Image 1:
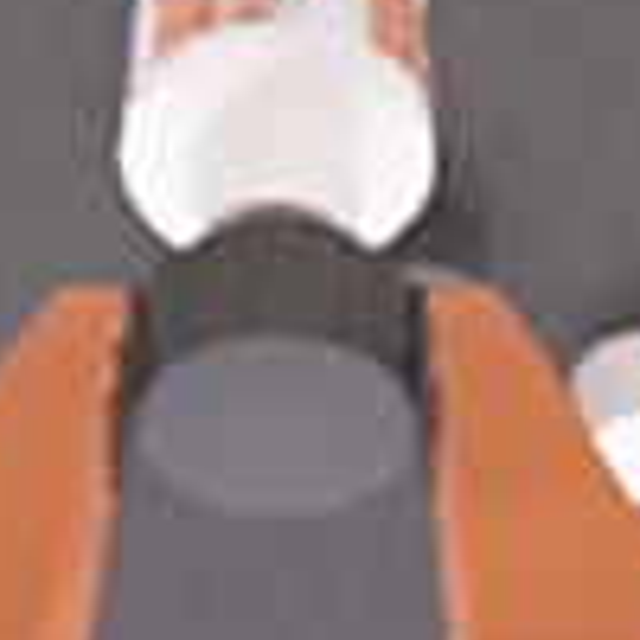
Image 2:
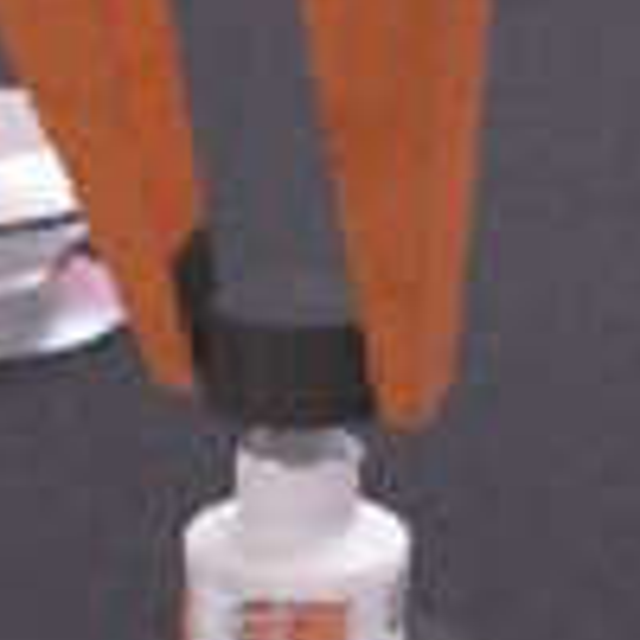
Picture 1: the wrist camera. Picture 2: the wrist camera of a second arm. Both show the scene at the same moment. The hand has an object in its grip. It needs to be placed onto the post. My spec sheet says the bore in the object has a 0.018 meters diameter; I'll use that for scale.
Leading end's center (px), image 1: [278, 306]
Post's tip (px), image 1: [275, 258]
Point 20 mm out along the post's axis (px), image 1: [272, 424]
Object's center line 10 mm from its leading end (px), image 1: [277, 391]
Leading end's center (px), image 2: [298, 401]
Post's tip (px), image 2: [299, 445]
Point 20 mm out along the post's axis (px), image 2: [304, 302]
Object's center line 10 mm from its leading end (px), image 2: [301, 329]
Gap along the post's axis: 6 mm
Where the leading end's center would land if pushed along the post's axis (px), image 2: [296, 445]
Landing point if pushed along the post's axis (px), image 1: [279, 257]

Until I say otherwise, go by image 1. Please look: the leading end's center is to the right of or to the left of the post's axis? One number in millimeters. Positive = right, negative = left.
0

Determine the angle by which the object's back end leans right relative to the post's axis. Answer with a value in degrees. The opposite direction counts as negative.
0

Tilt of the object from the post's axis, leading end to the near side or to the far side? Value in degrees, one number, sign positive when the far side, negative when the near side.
-1

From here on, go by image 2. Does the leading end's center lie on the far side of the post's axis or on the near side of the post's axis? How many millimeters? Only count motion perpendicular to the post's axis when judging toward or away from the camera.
0 mm
